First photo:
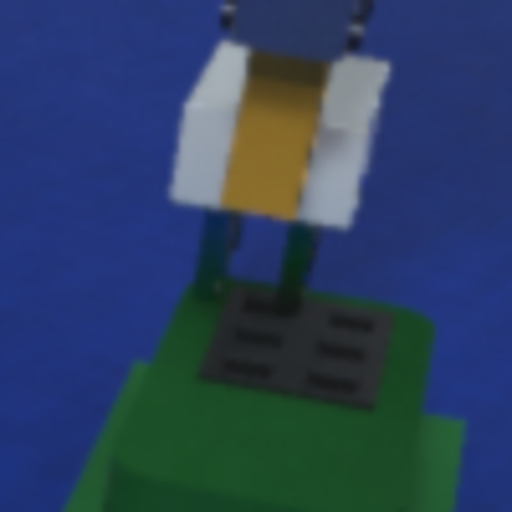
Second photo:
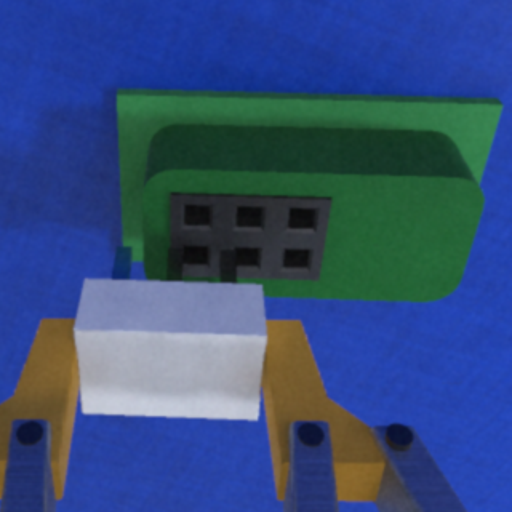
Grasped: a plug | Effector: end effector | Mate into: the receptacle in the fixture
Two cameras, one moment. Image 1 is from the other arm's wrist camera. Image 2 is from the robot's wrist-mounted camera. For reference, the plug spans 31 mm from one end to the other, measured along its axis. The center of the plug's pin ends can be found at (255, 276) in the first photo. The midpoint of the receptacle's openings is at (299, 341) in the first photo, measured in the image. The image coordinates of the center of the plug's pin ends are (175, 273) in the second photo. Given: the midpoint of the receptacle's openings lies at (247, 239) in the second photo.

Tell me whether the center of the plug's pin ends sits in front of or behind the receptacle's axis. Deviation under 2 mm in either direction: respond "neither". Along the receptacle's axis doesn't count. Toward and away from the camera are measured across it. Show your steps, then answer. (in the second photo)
The second photo: leading end at (175, 273), receptacle at (247, 239)
The first photo: leading end at (255, 276), receptacle at (299, 341)
Let g be the gap along the axis, d the offset away from the second photo's camera, and s the offset to the right in the second photo
s ≈ -16.9 mm
In the second photo it looks 6.9 mm out along the axis: 0.63 g + 0.77 d + 0.06 s = 6.9
In the first photo it looks 8.8 mm out along the axis: 0.93 g - 0.38 s = 8.8
Solving: g = 2.6 mm, d = 8.2 mm
Final answer: Behind
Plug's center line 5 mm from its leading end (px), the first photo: (261, 246)
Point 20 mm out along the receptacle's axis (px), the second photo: (251, 300)
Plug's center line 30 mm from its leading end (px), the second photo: (169, 373)
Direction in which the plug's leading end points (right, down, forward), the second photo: [0.04, -0.54, 0.84]
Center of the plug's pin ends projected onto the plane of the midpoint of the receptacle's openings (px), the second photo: (176, 265)
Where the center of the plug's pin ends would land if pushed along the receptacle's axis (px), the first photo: (252, 292)

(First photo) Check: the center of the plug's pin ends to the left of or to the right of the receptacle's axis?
Left

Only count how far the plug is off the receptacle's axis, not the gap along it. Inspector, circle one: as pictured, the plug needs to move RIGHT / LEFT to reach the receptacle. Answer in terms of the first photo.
Right
